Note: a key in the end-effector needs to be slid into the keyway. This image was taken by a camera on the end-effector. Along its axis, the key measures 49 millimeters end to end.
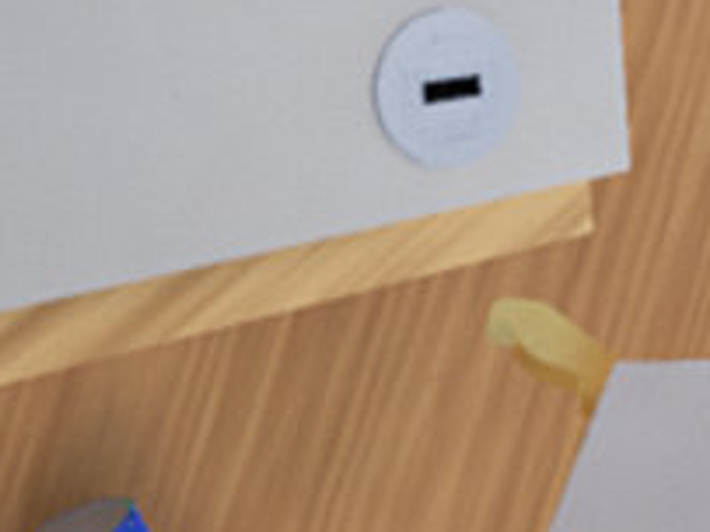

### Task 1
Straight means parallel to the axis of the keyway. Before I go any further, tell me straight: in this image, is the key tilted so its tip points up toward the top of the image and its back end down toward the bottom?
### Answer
Yes
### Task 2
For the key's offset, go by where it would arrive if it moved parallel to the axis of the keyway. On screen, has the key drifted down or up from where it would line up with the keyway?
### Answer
Down
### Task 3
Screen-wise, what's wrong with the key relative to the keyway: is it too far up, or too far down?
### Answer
It's too far down on the screen.
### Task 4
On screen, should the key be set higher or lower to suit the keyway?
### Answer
higher
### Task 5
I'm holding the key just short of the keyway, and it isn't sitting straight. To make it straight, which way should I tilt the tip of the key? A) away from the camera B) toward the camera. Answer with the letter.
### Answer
A
